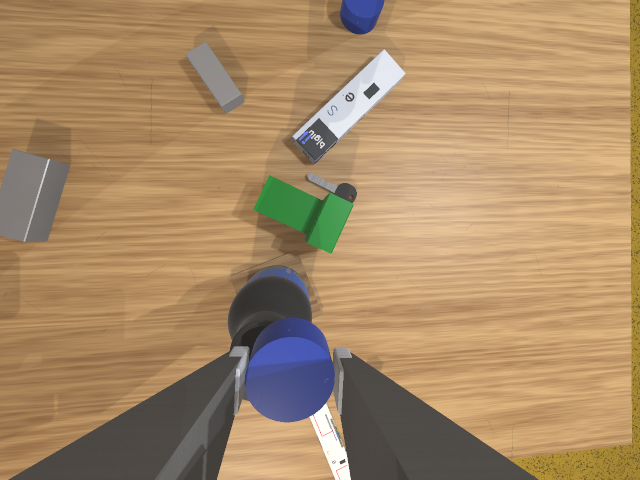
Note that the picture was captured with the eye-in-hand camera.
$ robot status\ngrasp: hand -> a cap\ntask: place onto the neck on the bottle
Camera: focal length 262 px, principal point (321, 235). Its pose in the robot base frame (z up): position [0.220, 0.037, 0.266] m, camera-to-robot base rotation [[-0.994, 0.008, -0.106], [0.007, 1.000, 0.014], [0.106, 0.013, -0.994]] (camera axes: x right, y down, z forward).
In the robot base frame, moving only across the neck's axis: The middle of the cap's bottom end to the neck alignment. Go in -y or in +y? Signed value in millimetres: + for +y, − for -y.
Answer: 0
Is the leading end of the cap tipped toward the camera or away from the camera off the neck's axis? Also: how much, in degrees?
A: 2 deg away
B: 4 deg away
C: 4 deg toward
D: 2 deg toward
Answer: C
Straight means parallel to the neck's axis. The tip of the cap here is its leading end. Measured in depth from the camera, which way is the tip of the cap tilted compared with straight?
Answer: Toward the camera
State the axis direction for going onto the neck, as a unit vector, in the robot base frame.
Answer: [0.00, 0.00, -1.00]
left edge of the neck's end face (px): (231, 349)
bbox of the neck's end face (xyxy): [230, 321, 292, 382]
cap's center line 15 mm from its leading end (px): (290, 374)
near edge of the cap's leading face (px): (296, 317)
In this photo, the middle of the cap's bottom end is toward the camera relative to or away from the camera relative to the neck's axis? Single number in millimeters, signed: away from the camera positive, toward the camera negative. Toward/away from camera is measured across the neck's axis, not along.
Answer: -2
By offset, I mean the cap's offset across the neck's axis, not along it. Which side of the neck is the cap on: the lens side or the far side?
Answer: the lens side
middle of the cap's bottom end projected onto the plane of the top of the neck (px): (291, 350)
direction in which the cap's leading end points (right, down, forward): [-0.11, -0.08, 0.99]
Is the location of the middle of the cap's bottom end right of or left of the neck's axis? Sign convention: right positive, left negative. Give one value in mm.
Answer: 13
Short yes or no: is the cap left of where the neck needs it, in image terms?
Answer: No
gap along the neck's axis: 4 mm
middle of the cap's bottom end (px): (291, 354)
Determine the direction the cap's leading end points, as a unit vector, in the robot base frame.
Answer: [0.00, -0.07, -1.00]
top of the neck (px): (262, 352)
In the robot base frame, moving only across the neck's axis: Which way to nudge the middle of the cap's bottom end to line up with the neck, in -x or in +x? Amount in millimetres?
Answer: +x, 14 mm
